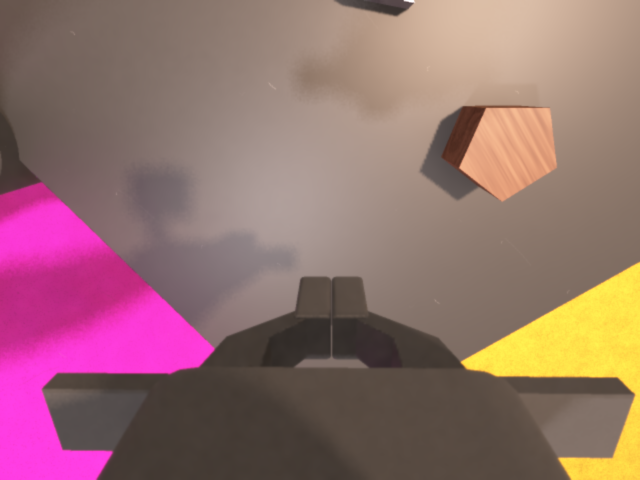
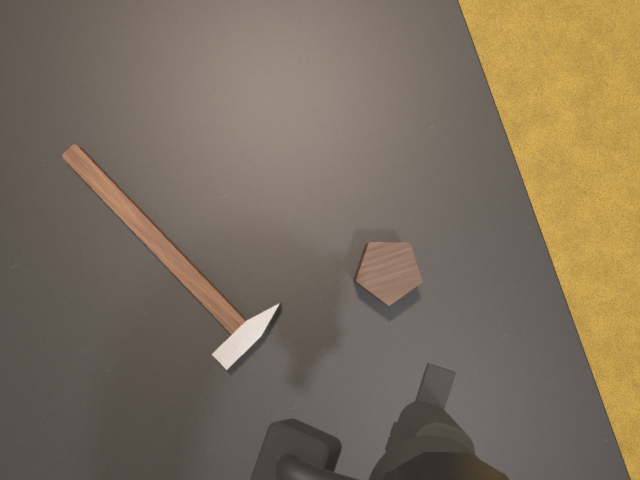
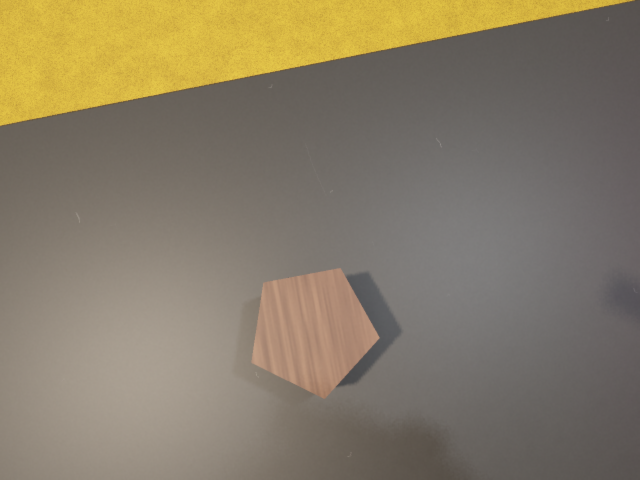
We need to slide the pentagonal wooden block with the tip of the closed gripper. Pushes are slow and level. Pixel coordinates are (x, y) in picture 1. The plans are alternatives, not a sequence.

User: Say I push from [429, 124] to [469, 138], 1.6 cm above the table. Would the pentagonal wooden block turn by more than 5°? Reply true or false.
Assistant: false

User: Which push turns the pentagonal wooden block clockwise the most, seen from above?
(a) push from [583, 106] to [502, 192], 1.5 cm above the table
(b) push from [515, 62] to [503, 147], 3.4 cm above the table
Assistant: (a)
